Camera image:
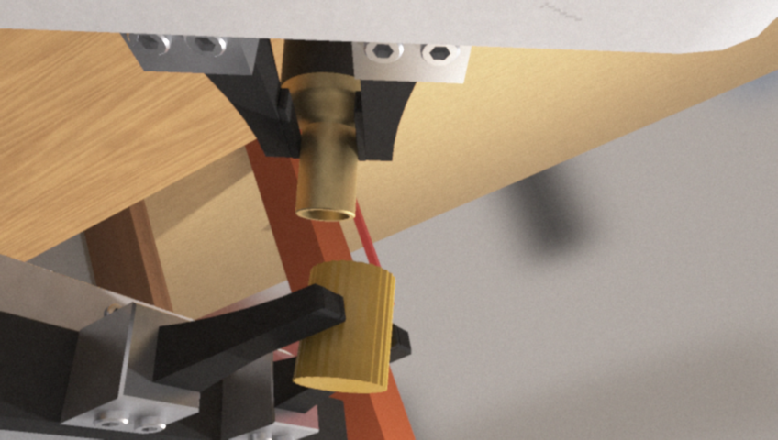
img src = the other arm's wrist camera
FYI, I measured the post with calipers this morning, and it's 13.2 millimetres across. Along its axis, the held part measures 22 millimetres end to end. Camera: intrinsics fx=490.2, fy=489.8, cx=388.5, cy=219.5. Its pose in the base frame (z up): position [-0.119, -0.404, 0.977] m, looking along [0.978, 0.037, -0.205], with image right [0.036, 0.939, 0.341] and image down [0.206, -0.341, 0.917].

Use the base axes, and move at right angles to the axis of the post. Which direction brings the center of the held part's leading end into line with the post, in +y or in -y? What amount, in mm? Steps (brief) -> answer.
Move right ≈ -6.8 mm, along [0.14, 0.92, 0.37]
Move away from the camera ≈ 2.9 mm, along [0.99, -0.13, -0.05]
y: -6.8 × 0.92 + 2.9 × -0.13 = -6.6 mm
Final answer: -y, 6.6 mm
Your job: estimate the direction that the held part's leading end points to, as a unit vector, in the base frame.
[0.26, 0.39, -0.88]
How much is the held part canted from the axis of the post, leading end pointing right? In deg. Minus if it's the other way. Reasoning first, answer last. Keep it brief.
Leading end at [353, 276]
20 mm back along its center line: [341, 373]
If it were straight, that would be at [347, 375]
The difference has a component of 6.9 px left
At about 5.06 px/mm, that's 6.9 / 5.06 = 1.4 mm
Its tail end leans asin(1.4 / 20) = 4° that way, so its leading end points right
Final answer: 4
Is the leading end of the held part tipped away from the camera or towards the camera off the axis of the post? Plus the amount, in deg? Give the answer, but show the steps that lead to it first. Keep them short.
If it were straight, the held part would be seen about 85° from end-on
It's seen about 70° from end-on
Its tail end leans 85 - 70 = 15° towards the camera, so its leading end points away from the camera
Final answer: away, 15°
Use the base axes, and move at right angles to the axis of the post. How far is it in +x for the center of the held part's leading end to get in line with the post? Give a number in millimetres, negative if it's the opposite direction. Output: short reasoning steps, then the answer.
Move right ≈ -6.8 mm, along [0.14, 0.92, 0.37]
Move away from the camera ≈ 2.9 mm, along [0.99, -0.13, -0.05]
x: -6.8 × 0.14 + 2.9 × 0.99 = 1.9 mm
Final answer: 1.9
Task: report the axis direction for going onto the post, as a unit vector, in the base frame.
[0.00, 0.38, -0.93]
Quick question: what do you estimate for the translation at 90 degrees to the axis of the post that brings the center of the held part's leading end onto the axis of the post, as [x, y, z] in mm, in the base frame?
[1.8, -6.6, -2.7]
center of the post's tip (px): [325, 215]
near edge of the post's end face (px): [324, 209]
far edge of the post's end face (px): [325, 221]
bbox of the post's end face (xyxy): [295, 208, 354, 221]
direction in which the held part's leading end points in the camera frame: [0.08, -0.89, 0.45]
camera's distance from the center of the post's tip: 11.0 cm
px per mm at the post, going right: 4.5
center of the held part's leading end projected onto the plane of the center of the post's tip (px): [356, 214]
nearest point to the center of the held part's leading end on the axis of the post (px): [321, 276]
